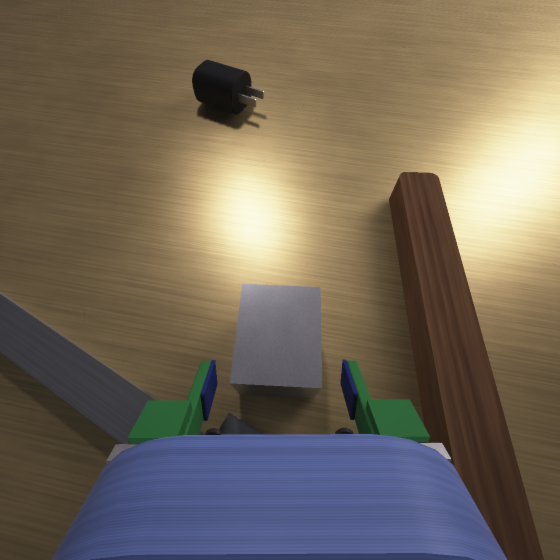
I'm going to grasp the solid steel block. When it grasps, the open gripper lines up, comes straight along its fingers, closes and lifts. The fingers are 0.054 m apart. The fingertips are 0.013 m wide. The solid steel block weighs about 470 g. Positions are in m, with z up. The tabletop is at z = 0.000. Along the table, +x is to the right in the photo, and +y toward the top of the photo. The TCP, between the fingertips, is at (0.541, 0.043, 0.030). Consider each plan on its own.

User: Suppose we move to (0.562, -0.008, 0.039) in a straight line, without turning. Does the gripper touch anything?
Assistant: No.

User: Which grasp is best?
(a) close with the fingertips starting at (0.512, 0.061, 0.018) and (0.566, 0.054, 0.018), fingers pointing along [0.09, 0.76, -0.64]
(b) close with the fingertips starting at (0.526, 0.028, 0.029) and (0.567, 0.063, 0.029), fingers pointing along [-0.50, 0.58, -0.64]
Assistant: (a)

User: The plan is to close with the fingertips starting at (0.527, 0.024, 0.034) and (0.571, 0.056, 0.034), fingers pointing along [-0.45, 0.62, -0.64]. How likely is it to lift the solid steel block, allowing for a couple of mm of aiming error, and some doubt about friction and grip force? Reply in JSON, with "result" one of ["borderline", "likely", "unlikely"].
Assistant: {"result": "unlikely"}

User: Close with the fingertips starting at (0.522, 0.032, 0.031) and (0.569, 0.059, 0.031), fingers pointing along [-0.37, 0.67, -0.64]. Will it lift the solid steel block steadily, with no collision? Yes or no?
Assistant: No

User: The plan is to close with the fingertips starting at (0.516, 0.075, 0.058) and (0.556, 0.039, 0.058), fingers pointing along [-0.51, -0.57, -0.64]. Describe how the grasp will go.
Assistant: The fingers miss it, and close on air.

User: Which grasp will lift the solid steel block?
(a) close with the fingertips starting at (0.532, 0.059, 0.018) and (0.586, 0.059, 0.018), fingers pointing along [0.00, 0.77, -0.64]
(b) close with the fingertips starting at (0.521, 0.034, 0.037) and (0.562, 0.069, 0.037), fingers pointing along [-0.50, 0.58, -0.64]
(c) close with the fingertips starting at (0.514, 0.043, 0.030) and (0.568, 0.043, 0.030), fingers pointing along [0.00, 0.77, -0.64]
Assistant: (c)
